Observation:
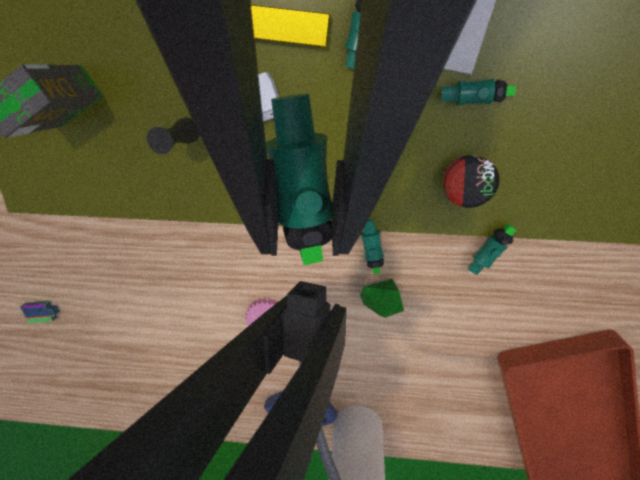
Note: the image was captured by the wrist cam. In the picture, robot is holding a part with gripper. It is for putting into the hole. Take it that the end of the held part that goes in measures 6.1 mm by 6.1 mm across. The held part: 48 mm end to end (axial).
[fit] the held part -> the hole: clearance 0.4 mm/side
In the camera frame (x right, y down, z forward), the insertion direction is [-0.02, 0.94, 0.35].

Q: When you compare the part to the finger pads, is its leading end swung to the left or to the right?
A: right
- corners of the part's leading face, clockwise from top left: (300, 255), (319, 251), (323, 261), (303, 265)
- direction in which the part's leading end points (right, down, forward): [0.10, 0.87, 0.47]
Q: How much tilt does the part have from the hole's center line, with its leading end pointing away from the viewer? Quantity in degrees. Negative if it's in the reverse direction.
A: 8.0
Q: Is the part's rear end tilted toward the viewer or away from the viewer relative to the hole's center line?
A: toward
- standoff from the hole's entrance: 11 mm
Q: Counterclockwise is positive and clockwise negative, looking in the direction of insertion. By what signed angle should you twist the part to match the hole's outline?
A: -33.8°
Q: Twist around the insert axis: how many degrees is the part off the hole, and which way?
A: 33.8°, counterclockwise
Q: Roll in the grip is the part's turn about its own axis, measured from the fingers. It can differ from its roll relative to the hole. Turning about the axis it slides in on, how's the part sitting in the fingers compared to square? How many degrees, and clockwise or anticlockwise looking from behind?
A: 10.4 degrees anticlockwise
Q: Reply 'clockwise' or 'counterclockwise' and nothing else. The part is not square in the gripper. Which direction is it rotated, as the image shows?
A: counterclockwise
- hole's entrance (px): (307, 289)
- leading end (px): (311, 258)
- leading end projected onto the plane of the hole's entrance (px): (311, 290)
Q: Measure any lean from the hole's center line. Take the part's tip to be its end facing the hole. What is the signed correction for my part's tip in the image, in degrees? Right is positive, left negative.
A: -7.1°
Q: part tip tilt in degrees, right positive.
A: 7.1
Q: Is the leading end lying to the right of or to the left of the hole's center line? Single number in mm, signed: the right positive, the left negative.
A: 1
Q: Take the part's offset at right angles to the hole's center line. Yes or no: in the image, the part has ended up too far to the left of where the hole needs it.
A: No
